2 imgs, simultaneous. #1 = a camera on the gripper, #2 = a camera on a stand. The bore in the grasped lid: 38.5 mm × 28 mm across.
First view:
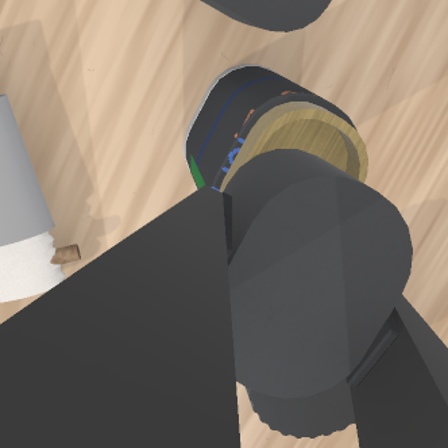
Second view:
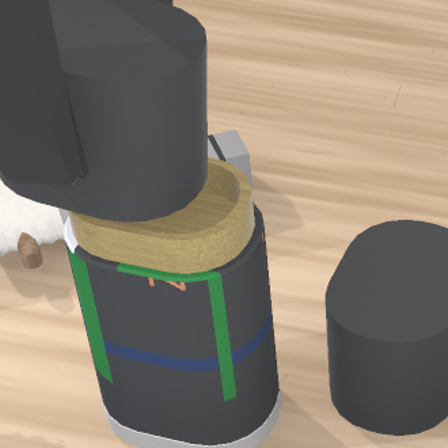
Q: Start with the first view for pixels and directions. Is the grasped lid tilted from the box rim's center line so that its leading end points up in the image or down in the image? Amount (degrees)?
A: 6° down

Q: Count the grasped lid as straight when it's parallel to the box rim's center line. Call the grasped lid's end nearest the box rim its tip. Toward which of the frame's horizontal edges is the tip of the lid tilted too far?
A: Toward the bottom edge

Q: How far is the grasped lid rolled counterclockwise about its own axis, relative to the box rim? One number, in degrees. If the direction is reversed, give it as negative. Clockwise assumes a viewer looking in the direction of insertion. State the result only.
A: 0

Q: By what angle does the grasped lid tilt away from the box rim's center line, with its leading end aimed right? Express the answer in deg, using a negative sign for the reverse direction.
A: +2

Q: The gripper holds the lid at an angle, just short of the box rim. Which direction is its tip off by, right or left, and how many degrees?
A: Right, 2 degrees

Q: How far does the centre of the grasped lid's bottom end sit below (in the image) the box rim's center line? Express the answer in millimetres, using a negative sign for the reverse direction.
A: +10

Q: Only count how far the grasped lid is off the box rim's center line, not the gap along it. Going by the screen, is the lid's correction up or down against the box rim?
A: The correction is up on the screen.
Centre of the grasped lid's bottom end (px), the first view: (275, 242)
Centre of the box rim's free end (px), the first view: (297, 191)
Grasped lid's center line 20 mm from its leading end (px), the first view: (296, 271)
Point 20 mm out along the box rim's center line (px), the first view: (324, 223)
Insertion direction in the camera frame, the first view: [-0.17, -0.38, 0.91]
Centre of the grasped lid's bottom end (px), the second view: (103, 169)
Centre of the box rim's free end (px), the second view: (158, 191)
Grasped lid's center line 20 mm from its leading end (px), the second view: (97, 84)
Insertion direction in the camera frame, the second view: [-0.02, 0.71, 0.70]
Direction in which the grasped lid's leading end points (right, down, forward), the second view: [-0.11, 0.74, 0.66]
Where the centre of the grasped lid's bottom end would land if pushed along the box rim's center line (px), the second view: (106, 181)
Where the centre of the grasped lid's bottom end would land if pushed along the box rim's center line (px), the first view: (271, 236)
